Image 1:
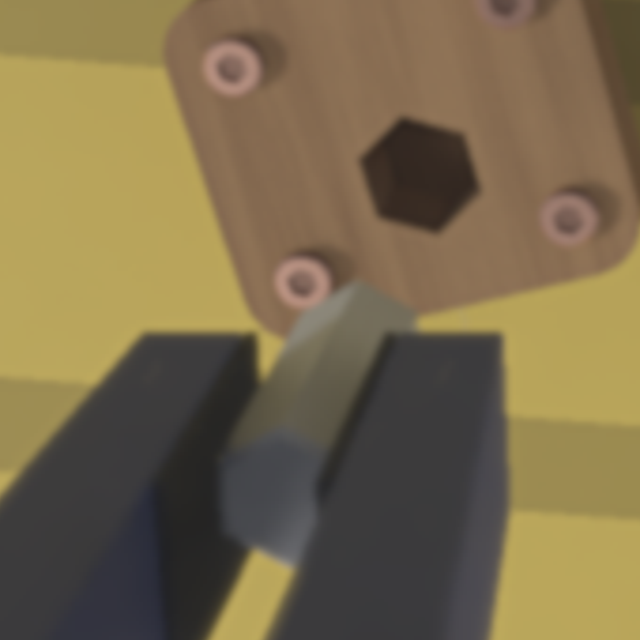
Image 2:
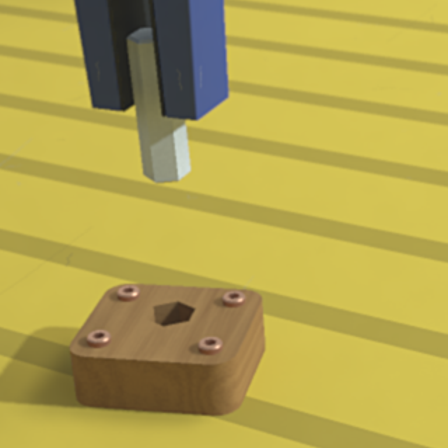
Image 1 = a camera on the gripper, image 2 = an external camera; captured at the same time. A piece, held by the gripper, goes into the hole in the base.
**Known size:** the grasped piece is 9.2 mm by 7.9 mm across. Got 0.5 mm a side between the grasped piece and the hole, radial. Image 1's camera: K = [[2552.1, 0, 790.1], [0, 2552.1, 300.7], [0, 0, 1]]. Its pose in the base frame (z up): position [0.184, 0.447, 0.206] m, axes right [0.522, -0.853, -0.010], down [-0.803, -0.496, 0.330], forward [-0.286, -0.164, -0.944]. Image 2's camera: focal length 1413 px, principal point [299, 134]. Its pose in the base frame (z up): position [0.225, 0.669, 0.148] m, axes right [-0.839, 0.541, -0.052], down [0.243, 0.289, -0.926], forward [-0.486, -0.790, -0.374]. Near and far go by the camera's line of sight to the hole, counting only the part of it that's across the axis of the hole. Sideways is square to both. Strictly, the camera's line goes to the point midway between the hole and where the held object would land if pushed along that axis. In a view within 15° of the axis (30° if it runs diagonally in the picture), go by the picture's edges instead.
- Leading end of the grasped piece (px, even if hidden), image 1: [363, 340]
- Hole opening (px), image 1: [420, 175]
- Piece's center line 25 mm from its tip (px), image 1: [297, 476]
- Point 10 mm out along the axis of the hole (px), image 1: [401, 213]
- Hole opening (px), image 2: [170, 313]
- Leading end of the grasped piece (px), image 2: [167, 175]
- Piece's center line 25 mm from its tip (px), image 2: [153, 52]
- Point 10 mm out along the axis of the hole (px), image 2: [166, 268]
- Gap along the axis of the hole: 28.5 mm
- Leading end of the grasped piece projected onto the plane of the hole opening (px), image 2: [179, 305]
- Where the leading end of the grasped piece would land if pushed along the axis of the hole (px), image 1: [423, 217]
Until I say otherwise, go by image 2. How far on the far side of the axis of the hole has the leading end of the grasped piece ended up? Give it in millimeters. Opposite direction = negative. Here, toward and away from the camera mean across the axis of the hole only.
3.0
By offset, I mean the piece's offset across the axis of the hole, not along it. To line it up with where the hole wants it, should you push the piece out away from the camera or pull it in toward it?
Pull in
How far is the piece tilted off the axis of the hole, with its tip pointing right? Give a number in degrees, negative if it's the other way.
1
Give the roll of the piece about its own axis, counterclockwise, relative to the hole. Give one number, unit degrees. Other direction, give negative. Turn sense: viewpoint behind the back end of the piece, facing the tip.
-14
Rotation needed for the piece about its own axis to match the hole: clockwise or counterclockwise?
Counterclockwise
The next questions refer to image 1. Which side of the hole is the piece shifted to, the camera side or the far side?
The far side, 3.1 mm.
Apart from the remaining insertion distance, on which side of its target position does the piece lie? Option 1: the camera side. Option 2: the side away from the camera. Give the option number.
2
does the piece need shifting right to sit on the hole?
no
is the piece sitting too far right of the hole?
yes
